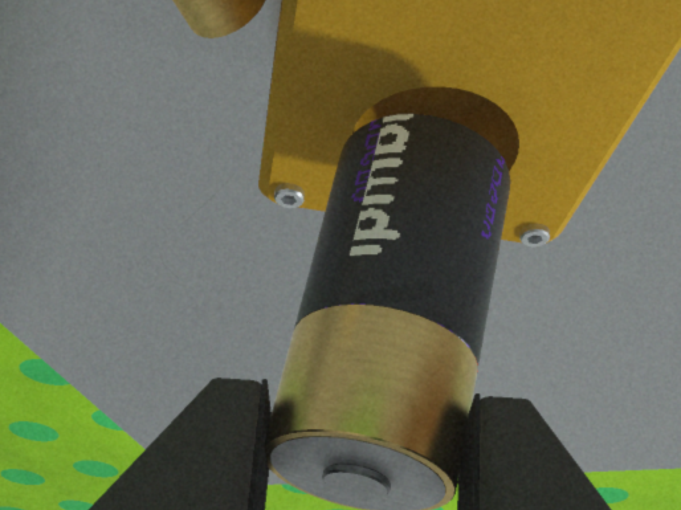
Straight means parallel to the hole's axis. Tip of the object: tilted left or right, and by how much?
Right by 8°

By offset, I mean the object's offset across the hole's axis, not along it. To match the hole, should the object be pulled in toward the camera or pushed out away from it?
Pushed out

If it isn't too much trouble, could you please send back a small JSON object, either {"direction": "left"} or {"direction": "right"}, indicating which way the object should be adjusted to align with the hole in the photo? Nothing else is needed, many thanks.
{"direction": "right"}
